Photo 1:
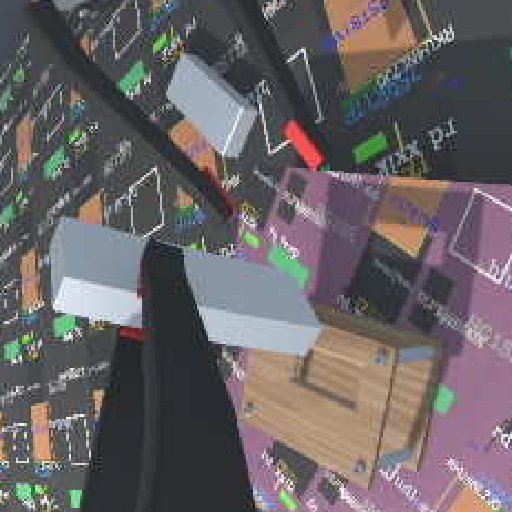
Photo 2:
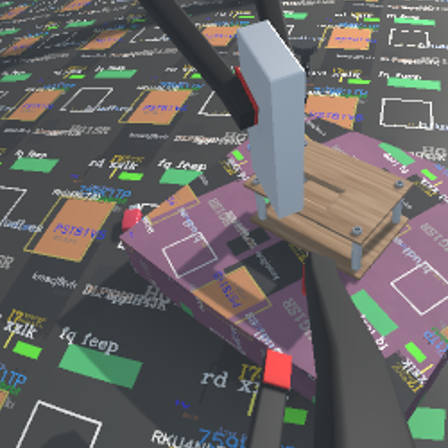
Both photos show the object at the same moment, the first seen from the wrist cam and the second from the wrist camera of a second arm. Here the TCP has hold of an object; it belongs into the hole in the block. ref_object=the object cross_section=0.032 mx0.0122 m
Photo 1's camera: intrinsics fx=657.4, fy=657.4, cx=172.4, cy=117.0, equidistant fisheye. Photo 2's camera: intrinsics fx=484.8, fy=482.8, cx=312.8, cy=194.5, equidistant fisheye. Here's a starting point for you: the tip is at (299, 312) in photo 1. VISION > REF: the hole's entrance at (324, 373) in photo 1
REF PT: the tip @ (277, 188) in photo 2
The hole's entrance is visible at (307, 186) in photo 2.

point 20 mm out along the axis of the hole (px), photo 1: (282, 378)
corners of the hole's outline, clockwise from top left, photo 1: (297, 343), (360, 368), (353, 404), (291, 377)
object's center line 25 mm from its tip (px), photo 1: (235, 300)
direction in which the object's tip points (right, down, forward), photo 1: [0.91, 0.29, 0.31]
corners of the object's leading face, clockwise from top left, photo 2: (254, 169), (274, 161), (301, 209), (279, 218)
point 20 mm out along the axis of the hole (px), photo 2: (305, 156)
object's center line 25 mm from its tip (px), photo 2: (274, 156)
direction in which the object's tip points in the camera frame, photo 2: [-0.03, 0.55, 0.83]
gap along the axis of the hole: 16.4 mm
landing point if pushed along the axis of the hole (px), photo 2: (280, 213)
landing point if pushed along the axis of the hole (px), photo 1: (332, 310)
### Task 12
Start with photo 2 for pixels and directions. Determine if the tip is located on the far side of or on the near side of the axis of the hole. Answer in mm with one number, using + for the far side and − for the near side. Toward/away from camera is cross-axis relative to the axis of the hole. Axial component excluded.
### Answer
-18.0
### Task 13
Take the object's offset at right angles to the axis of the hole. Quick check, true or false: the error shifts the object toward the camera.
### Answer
True
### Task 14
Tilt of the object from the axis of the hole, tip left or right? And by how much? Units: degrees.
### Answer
left, 3 deg
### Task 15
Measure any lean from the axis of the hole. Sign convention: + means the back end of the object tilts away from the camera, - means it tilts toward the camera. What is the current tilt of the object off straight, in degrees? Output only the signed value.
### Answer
-14
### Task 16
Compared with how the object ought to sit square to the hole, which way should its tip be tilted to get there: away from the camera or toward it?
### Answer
Toward it
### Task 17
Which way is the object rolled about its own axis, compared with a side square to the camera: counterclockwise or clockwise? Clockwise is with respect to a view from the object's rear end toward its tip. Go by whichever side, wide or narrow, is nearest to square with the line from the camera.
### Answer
counterclockwise
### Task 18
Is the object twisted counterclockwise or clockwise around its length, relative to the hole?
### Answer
clockwise
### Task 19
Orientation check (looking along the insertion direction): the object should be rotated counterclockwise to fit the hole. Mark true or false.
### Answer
True
